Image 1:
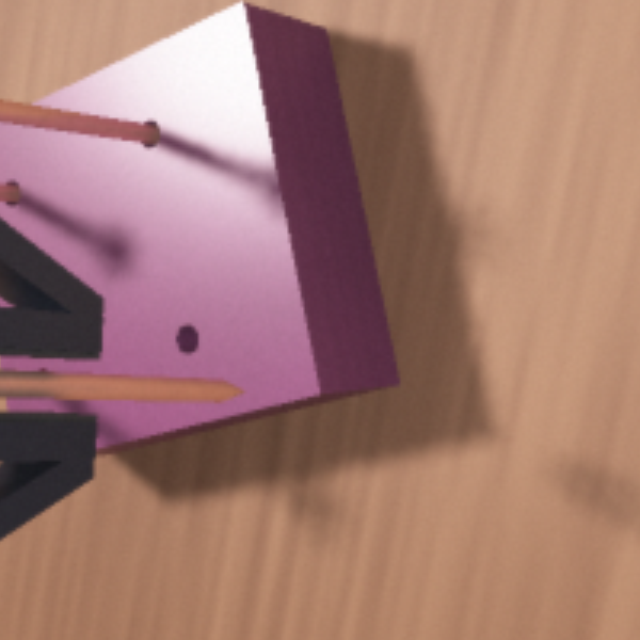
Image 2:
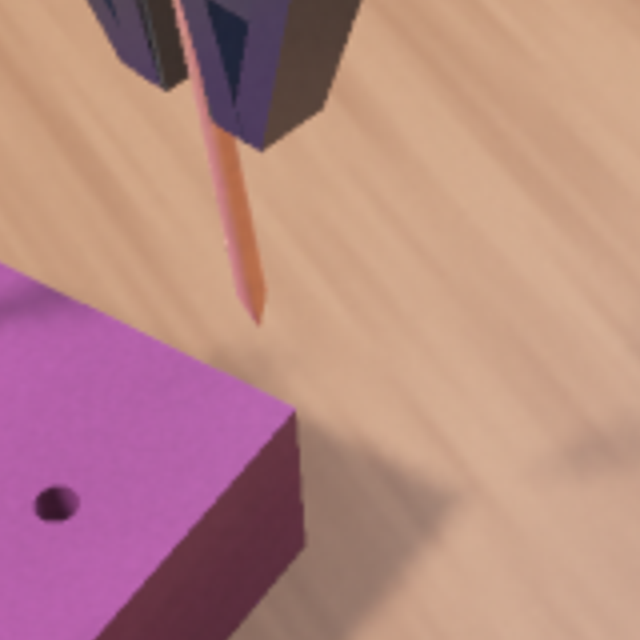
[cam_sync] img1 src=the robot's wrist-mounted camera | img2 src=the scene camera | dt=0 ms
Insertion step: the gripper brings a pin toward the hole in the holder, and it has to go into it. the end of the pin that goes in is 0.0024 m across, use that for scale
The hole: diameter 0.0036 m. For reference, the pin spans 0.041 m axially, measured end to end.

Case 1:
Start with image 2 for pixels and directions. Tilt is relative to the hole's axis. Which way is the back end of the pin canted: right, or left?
It's canted left.

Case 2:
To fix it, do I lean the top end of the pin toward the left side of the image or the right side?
Right side

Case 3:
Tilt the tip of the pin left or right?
Left

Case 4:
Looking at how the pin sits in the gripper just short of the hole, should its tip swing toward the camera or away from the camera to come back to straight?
Its tip should swing 2° away from the camera.

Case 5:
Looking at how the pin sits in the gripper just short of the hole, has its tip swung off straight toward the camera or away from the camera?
Its tip has swung 2° toward the camera.

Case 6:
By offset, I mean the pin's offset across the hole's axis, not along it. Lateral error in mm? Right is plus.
17.0 mm

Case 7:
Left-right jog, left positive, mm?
17.0 mm

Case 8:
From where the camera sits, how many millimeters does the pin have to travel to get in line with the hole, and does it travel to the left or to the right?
17.0 mm, to the left

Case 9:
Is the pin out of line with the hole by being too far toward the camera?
No

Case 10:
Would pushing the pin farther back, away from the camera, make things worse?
Yes

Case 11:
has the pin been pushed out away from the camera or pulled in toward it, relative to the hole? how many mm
pushed out away from the camera, 5.6 mm
